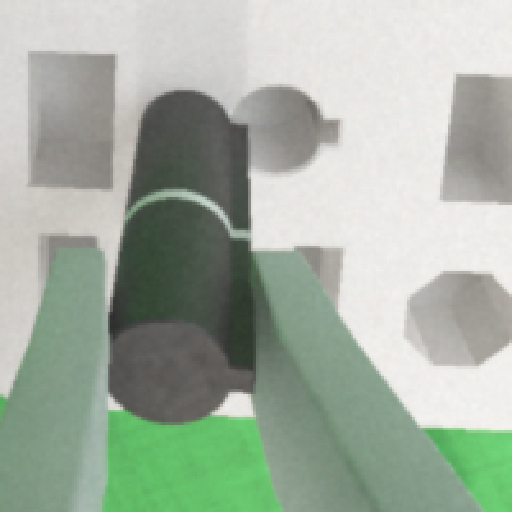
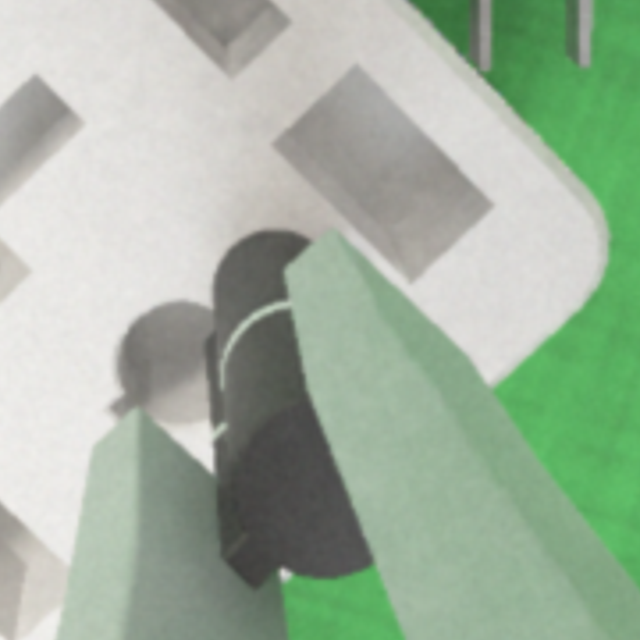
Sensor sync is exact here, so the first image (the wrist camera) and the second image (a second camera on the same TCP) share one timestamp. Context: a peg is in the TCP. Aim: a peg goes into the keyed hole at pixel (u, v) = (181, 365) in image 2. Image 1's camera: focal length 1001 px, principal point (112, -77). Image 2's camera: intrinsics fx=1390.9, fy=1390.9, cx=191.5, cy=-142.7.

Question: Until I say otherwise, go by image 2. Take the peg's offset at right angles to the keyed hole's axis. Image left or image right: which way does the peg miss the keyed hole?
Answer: Image right

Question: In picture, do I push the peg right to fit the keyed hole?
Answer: No

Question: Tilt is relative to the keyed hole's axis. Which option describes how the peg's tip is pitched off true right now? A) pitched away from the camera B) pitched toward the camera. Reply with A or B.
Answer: A

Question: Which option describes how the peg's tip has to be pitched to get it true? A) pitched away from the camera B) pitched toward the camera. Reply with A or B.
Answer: B

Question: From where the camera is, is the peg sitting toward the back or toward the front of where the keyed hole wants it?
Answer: front

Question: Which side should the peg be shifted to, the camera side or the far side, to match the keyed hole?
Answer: The far side, 8.1 mm.
